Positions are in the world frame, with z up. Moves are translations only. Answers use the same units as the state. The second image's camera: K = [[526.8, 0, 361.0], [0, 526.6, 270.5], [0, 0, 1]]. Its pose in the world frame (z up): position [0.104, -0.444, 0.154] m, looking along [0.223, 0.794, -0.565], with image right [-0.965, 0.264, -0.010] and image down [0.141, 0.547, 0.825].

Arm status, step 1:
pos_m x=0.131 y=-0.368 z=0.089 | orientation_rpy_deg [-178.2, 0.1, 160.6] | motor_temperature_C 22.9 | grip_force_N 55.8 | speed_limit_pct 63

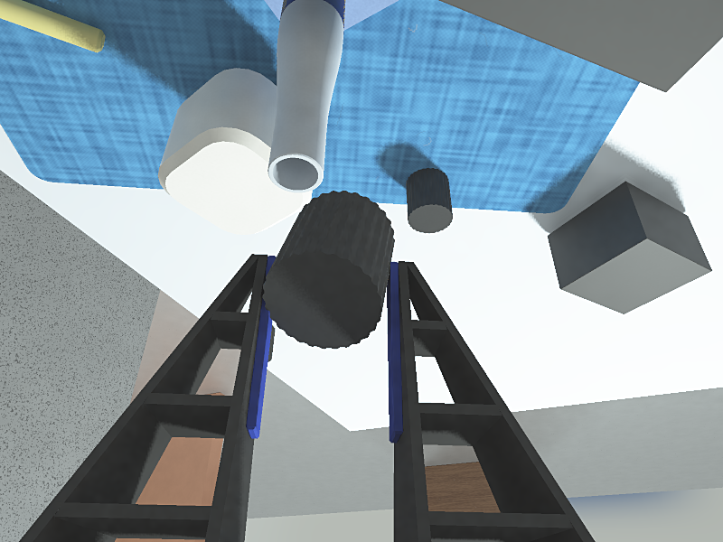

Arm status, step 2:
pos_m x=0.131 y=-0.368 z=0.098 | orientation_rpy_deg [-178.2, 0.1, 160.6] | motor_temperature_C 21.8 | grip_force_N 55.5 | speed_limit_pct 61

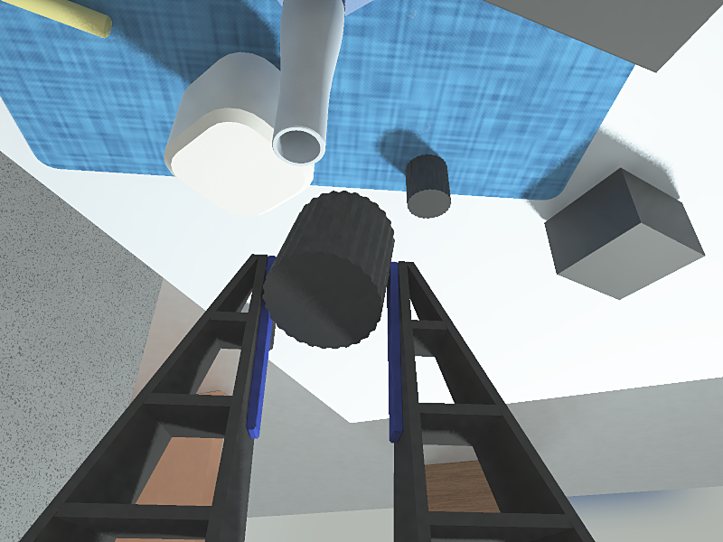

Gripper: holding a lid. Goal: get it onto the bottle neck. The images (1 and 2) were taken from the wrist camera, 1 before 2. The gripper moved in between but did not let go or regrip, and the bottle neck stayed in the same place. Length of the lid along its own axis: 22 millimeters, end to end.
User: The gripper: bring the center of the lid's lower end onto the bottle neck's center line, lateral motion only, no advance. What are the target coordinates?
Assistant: x=0.143 y=-0.368 z=0.098
